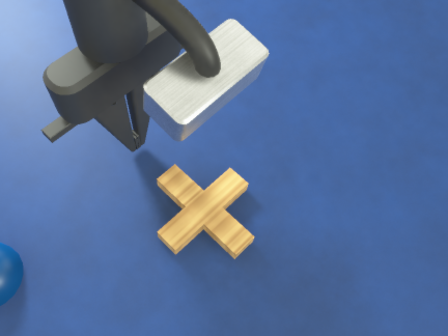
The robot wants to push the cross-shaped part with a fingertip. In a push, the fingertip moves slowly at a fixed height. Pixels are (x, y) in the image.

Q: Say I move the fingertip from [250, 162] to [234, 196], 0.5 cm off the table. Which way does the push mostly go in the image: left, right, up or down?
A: down

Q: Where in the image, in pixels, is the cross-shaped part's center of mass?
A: [203, 209]

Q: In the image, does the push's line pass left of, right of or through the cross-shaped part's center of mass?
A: Right of it

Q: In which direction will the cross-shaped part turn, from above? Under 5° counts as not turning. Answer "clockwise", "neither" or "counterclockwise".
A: clockwise
